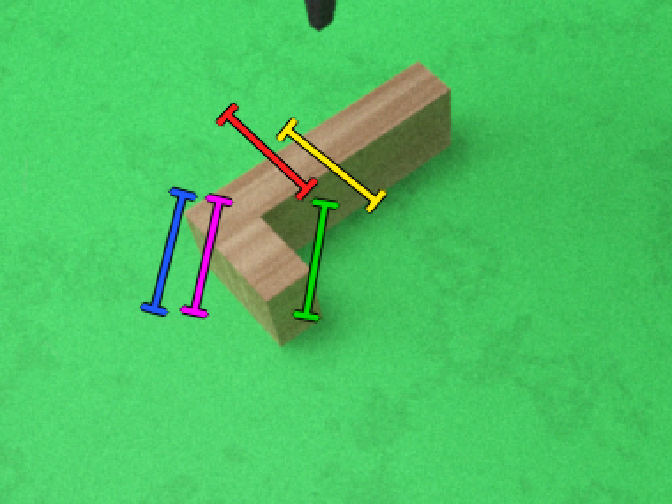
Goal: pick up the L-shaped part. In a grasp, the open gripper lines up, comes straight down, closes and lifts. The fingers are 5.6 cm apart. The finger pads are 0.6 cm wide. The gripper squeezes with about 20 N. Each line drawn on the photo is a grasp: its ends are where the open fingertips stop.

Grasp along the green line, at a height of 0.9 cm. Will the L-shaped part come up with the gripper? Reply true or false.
false
